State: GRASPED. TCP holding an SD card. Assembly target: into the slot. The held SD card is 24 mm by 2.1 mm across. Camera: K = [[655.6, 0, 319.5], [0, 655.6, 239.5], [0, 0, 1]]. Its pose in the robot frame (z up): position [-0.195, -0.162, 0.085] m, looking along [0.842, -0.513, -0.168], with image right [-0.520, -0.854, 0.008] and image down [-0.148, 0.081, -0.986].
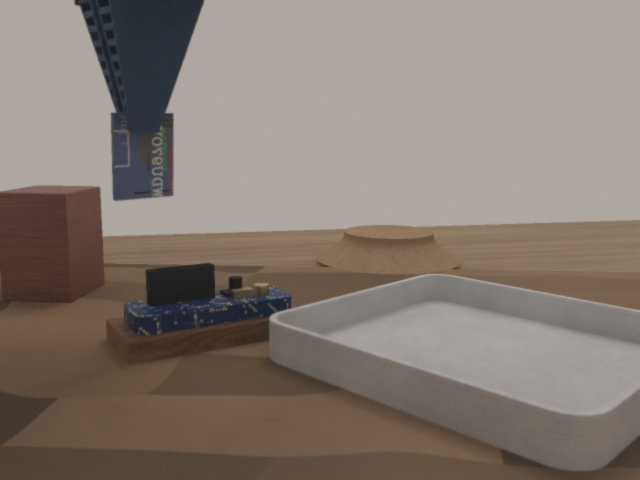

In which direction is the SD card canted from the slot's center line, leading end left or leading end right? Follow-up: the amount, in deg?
Left, 1°

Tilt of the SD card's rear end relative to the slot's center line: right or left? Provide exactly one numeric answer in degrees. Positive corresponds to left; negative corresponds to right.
-1

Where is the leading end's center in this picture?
[144, 197]

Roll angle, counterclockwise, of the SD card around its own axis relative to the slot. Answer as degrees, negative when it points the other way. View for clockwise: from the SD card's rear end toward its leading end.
10

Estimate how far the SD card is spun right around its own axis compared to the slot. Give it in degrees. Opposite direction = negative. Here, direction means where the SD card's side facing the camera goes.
10

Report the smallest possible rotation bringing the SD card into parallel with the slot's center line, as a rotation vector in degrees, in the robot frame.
[0, 5, 0]

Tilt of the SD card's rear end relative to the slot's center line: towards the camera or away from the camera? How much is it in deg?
Towards, 5°

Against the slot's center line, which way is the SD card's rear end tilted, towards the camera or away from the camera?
Towards

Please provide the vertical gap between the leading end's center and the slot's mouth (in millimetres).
28.6 mm

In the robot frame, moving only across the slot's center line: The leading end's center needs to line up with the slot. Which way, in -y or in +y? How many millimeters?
-y, 14.0 mm

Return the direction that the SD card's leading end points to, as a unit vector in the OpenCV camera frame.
[-0.05, 0.97, 0.24]

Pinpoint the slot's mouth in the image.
[180, 267]

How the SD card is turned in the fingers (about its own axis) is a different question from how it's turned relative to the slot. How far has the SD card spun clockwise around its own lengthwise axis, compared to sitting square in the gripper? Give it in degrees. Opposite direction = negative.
-10

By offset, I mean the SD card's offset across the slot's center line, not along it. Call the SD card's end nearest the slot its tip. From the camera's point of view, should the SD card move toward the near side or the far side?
Toward the far side.

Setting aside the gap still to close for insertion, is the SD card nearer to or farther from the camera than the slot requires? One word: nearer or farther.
nearer

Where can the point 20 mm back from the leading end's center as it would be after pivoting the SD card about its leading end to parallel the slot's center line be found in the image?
[142, 145]

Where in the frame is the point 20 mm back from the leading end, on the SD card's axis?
[143, 145]

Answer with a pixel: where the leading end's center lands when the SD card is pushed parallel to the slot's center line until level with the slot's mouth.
[146, 271]

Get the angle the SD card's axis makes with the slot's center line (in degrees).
5°
